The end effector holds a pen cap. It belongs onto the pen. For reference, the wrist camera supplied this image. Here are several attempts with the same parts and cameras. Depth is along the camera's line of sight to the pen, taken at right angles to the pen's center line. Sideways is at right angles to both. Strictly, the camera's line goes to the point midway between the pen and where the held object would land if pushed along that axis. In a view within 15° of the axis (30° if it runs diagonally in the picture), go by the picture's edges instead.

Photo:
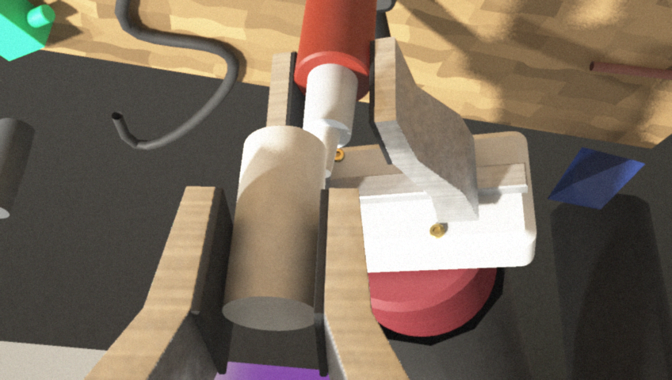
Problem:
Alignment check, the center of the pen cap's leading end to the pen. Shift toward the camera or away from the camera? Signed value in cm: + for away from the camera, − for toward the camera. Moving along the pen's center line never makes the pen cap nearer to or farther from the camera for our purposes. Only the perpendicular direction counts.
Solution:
+1.27

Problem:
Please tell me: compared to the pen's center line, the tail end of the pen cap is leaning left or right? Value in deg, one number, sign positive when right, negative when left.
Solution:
+3

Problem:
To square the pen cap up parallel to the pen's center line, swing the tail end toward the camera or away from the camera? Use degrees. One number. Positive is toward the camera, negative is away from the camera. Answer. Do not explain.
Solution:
0

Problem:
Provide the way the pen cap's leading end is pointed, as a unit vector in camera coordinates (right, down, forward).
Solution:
[0.03, -0.85, 0.53]

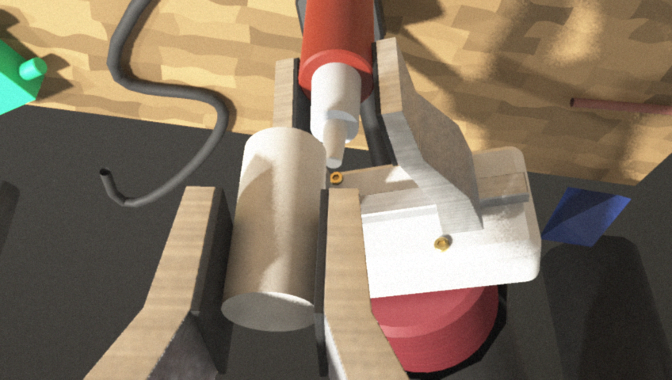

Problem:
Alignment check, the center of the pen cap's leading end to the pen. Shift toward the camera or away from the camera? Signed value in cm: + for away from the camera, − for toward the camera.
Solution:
+0.95

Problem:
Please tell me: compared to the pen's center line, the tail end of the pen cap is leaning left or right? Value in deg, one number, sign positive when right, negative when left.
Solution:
0

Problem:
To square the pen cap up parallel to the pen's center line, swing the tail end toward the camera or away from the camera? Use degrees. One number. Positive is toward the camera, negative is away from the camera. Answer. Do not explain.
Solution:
+5

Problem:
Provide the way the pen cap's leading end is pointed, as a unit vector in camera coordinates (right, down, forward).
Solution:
[0.03, -0.82, 0.57]

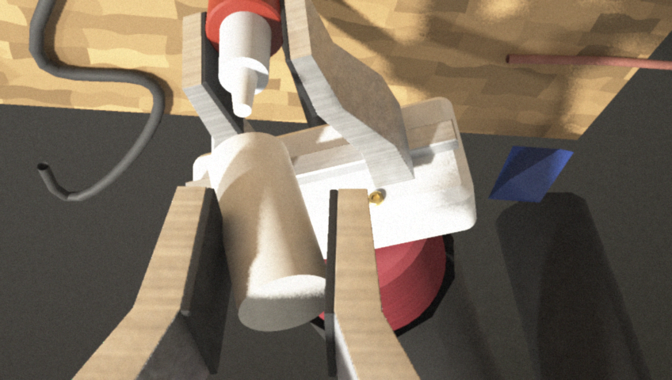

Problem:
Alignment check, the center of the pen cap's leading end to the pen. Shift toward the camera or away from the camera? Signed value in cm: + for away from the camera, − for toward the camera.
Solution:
-0.08

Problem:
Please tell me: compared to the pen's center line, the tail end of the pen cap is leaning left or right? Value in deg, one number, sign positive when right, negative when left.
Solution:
+12

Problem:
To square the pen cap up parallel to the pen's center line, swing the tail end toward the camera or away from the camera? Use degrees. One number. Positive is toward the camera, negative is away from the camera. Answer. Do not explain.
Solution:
-4

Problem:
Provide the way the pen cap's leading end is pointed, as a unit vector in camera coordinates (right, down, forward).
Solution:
[-0.28, -0.72, 0.63]

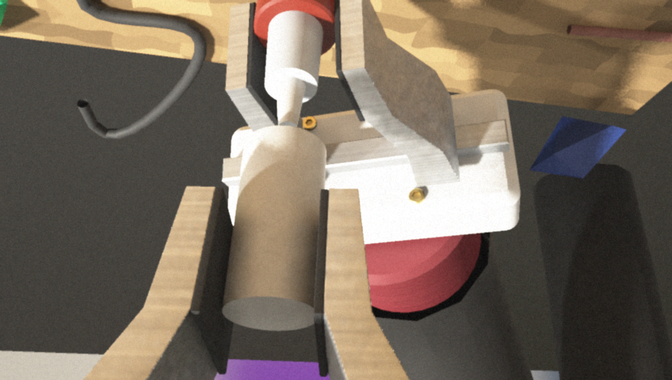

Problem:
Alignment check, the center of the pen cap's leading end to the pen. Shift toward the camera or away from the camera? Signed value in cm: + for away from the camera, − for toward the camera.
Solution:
0.00

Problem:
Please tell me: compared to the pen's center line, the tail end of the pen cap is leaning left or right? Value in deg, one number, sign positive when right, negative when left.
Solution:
0

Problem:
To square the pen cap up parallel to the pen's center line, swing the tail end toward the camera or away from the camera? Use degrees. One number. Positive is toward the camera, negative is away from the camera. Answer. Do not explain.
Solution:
0

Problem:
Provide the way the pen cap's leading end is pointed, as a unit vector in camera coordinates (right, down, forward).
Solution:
[0.03, -0.85, 0.53]

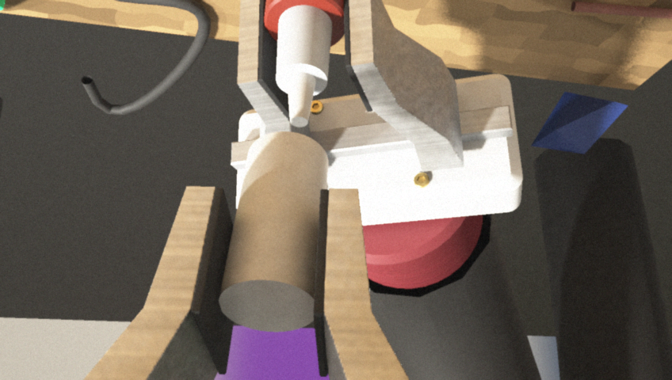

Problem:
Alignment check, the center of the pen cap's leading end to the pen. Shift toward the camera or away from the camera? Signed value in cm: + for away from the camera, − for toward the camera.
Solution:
-0.02

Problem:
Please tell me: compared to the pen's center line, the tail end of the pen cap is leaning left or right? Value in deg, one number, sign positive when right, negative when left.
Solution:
-2

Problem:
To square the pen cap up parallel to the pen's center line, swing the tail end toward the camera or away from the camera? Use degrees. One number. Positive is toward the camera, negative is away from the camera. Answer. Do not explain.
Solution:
-13

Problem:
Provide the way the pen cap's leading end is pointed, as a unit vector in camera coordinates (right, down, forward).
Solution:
[0.04, -0.74, 0.67]

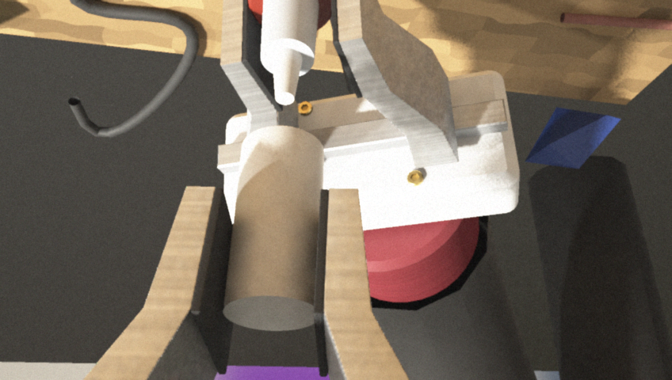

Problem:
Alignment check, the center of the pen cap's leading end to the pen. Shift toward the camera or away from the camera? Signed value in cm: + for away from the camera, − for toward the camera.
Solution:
-0.51

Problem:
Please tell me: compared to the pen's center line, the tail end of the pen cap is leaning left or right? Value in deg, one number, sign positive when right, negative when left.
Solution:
0

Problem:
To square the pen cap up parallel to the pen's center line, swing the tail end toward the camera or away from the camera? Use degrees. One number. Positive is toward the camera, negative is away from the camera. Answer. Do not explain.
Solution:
0

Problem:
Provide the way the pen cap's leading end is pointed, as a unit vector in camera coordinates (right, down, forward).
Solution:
[0.01, -0.84, 0.54]

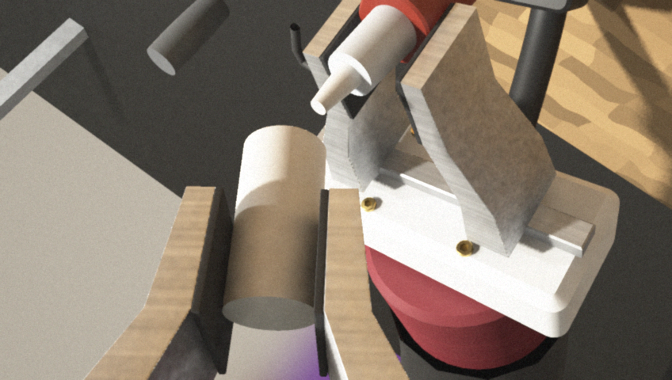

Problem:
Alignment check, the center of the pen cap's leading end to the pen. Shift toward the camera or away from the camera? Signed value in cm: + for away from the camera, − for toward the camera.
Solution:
-0.13

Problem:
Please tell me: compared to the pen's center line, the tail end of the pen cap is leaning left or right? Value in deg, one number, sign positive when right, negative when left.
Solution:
+30

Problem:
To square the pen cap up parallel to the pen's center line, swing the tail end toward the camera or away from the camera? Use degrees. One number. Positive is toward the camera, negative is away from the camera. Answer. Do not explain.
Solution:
-19

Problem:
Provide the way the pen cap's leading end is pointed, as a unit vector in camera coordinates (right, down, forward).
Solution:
[0.03, -0.85, 0.53]

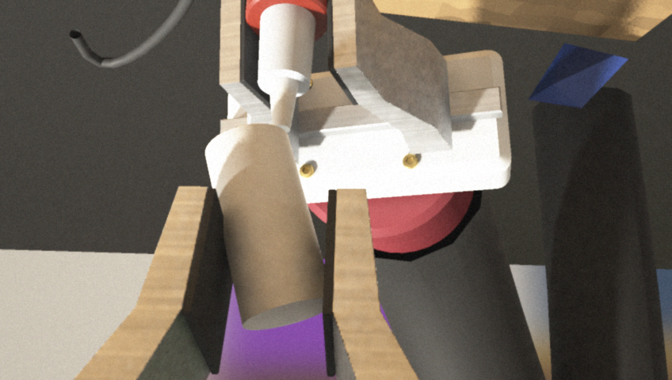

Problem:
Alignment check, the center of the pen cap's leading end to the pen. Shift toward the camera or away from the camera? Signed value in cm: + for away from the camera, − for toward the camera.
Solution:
+0.56

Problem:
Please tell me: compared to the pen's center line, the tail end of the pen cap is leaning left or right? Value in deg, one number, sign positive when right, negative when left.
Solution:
+17

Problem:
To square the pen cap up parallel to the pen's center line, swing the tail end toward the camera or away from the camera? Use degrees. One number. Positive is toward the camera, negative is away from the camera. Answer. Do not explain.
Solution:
-4

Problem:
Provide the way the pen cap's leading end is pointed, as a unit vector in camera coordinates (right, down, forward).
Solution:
[-0.27, -0.88, 0.38]
